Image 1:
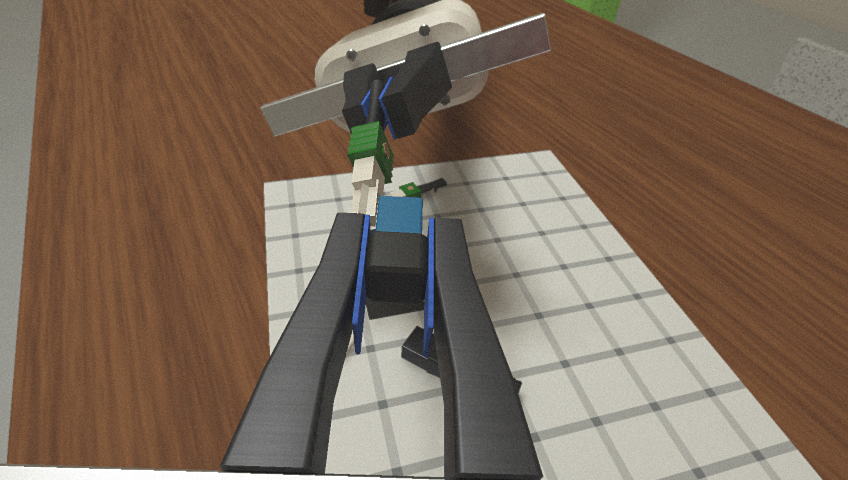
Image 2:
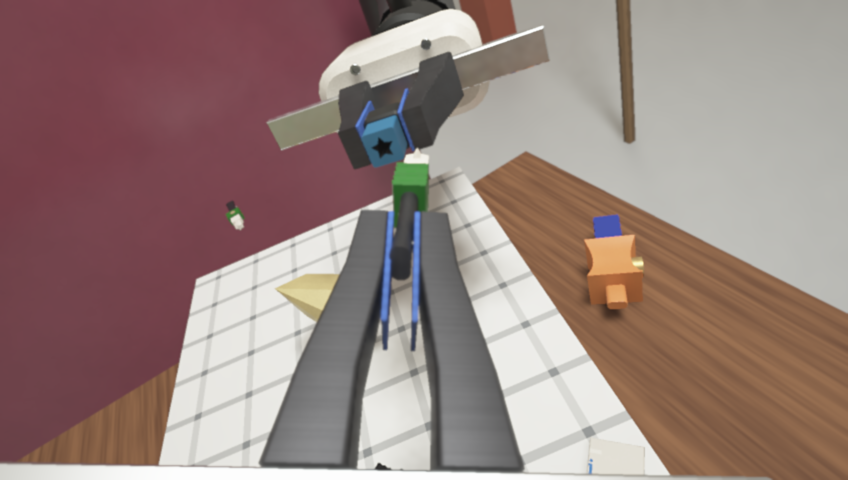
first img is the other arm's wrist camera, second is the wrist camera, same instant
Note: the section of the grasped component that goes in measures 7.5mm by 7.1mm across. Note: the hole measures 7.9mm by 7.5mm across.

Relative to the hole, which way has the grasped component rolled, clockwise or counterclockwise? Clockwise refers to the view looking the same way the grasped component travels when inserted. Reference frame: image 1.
Clockwise
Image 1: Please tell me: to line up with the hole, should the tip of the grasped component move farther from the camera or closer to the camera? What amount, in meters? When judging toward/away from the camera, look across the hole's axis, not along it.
0.007 m closer
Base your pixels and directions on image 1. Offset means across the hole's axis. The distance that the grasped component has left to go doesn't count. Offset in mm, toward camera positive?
-7 mm
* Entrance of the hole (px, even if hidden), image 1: (400, 212)
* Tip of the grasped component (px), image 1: (363, 220)
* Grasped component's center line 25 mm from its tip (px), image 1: (371, 159)
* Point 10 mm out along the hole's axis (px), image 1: (401, 185)
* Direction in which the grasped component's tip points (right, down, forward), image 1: [-0.01, 0.79, -0.62]
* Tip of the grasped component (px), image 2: (417, 158)
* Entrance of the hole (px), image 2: (383, 147)
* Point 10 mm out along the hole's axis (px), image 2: (379, 159)
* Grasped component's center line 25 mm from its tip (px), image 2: (411, 192)
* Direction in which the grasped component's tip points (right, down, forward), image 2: [0.05, -0.53, 0.84]
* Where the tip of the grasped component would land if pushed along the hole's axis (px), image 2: (417, 156)
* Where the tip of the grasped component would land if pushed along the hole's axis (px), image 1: (363, 225)
